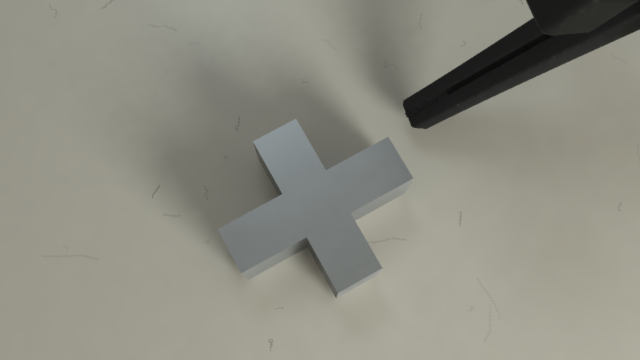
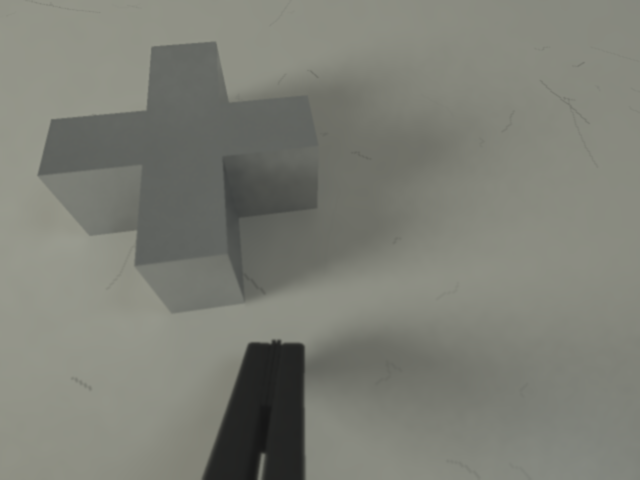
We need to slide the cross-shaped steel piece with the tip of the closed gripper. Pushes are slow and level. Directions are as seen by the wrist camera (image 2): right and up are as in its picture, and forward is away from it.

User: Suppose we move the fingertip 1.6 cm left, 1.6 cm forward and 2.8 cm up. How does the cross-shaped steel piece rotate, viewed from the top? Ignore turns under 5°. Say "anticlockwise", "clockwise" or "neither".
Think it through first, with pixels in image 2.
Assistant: The push goes from (277, 360) to (231, 258).
In image 2, it goes mostly up.
The center of mass is at (195, 167). Projected to the push's height, it's at (201, 183).
The push's line passes through the center of mass.
Pushing up, through the center of mass, slides it with almost no turn.
Answer: neither

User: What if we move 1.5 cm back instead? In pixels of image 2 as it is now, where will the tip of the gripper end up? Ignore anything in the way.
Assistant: (270, 378)

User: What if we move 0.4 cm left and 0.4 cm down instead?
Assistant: (261, 376)
